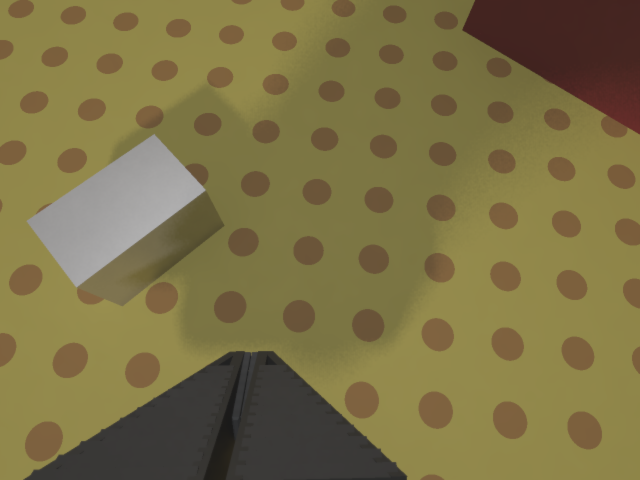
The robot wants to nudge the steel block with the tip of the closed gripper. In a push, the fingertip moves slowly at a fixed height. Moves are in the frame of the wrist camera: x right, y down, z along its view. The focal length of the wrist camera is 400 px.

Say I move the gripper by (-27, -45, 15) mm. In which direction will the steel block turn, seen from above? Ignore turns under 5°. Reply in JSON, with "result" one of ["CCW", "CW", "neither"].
{"result": "CCW"}
